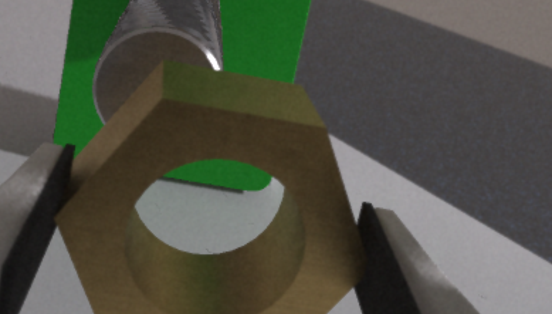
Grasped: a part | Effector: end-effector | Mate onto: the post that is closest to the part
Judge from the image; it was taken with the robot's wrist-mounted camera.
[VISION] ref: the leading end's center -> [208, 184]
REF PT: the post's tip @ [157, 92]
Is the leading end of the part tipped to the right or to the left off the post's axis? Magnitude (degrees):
3° left

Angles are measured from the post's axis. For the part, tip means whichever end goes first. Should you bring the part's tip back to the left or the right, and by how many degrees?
The right, 3°

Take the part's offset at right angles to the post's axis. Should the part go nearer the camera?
Yes
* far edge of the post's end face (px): [152, 150]
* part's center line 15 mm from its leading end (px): [213, 226]
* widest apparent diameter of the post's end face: 124 px
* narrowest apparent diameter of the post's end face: 118 px
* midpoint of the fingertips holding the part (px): [213, 204]
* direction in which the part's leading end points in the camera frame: [-0.05, -0.24, 0.97]
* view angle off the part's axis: 24°
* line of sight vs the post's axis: 18°
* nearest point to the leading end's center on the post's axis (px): [152, 117]
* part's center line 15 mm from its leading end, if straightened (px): [208, 227]
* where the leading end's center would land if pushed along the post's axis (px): [208, 153]
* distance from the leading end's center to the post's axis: 14 mm
